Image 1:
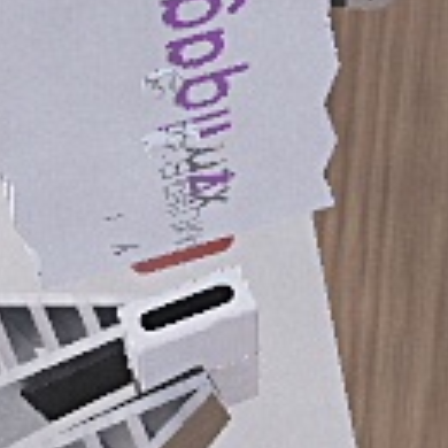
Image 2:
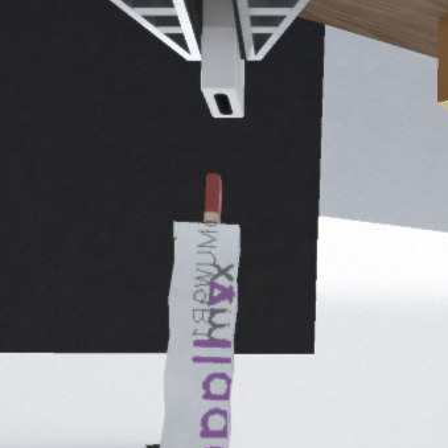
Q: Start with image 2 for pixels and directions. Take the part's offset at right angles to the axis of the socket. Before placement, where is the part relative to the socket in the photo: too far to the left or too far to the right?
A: It's too far to the left.
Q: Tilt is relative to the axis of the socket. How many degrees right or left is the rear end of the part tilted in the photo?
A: 2° left.
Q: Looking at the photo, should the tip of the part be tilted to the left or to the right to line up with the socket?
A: To the left.
